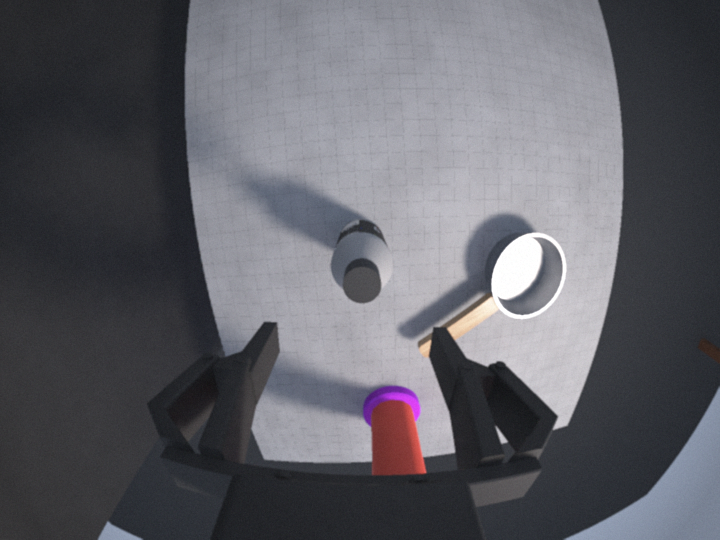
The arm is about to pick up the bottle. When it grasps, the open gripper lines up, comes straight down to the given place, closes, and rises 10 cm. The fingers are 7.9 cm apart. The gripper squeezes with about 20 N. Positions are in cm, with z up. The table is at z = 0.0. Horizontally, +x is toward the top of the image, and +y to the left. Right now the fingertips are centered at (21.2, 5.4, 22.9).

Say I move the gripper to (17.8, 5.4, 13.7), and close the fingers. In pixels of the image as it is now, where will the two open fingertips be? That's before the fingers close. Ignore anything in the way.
(309, 317) and (403, 320)

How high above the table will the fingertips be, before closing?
13.7 cm

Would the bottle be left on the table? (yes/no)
yes
